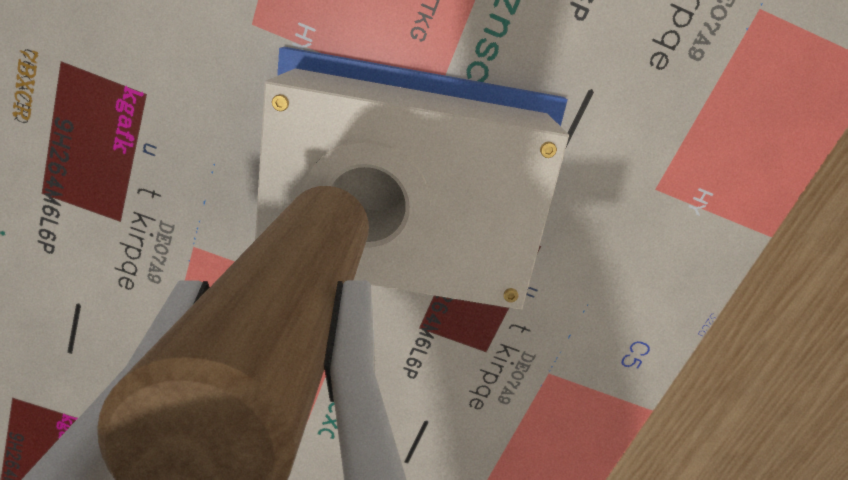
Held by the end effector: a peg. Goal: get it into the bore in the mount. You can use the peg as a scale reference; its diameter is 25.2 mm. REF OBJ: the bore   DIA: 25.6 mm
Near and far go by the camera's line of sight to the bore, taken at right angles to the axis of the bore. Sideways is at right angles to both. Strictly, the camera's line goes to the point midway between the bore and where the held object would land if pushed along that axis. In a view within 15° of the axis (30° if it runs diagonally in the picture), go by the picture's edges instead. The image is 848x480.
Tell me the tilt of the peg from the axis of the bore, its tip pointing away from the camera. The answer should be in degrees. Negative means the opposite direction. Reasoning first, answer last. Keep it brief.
If it were straight, the peg would be seen about 23° from end-on
It's seen about 18° from end-on
Its rear end leans 23 - 18 = 5° nearer to the camera, so its tip points further from the camera
=> +5
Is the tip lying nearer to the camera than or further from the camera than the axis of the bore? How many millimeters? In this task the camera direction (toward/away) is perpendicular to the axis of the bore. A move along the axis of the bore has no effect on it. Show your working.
Tip at (328, 224), bore at (365, 206)
Gap along the axis ≈ 11.4 mm
Pushed straight in, it lands at (334, 212)
Its miss has a component of 17.6 px further from the camera
Scale that way ≈ 2.88 px/mm
Offset = 17.6 / 2.88 = 6.1 mm
=> further, 6.1 mm
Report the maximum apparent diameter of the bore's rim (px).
80 px
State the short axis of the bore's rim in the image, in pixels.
74 px
